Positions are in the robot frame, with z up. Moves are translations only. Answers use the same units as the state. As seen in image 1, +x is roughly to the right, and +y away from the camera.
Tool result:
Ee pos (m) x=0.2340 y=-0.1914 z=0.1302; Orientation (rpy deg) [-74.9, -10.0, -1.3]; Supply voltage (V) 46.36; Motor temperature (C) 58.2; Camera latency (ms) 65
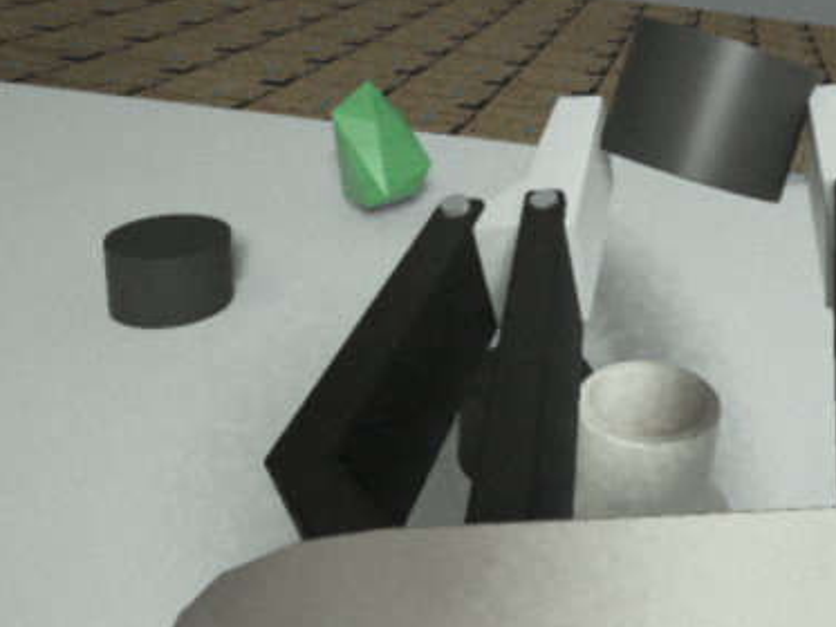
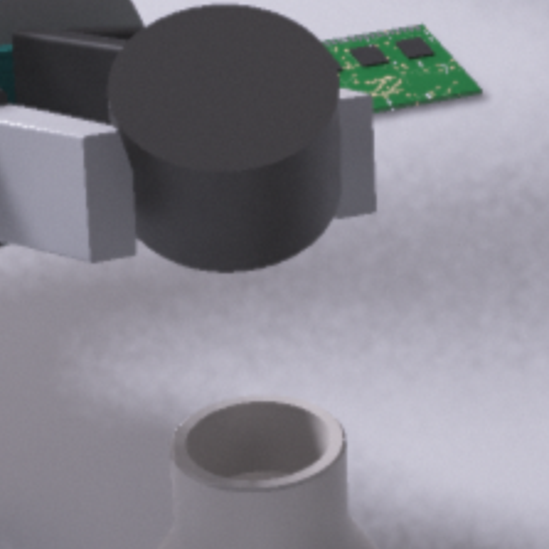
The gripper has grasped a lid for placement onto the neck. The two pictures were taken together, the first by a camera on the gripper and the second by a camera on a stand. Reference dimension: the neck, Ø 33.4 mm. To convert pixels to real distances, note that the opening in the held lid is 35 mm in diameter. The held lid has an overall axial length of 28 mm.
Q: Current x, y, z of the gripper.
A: x=0.2340 y=-0.1914 z=0.1302
